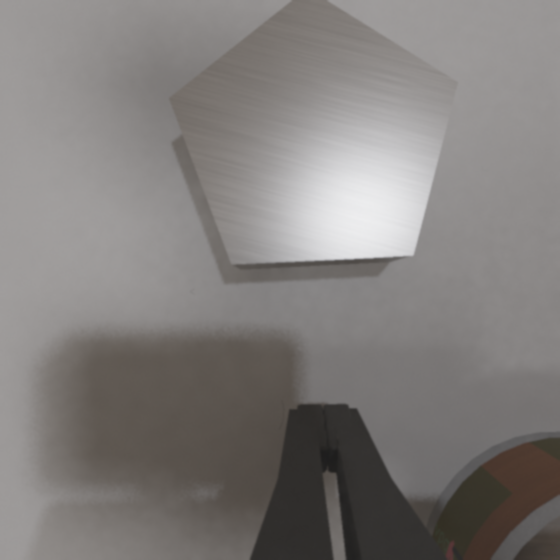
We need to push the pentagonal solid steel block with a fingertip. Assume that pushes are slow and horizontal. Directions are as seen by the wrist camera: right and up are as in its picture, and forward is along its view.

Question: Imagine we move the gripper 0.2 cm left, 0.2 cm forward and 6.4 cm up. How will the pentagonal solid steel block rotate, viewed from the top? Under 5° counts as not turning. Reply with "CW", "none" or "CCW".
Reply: none
